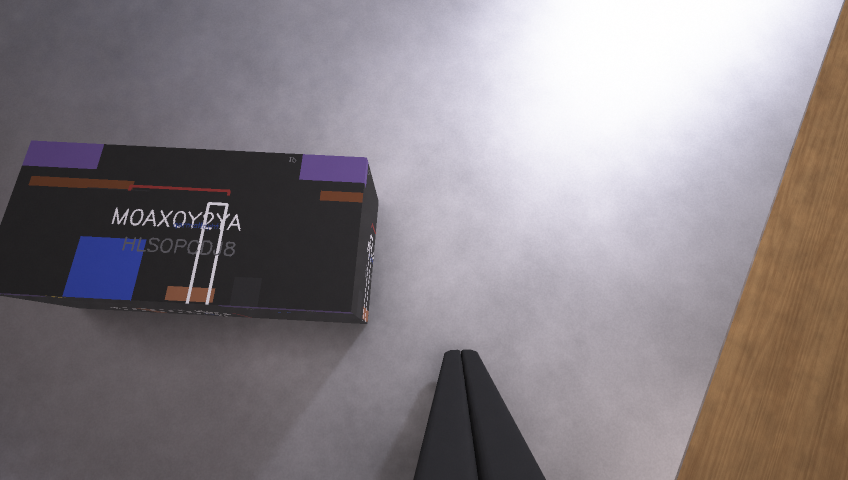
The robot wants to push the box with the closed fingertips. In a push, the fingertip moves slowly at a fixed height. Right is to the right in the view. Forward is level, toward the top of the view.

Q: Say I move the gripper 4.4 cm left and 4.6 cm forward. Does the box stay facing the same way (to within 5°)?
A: No

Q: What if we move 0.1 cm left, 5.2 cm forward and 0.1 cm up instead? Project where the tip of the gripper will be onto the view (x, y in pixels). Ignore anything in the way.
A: (455, 224)

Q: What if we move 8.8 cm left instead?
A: (234, 352)

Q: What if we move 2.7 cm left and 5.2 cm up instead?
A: (378, 348)
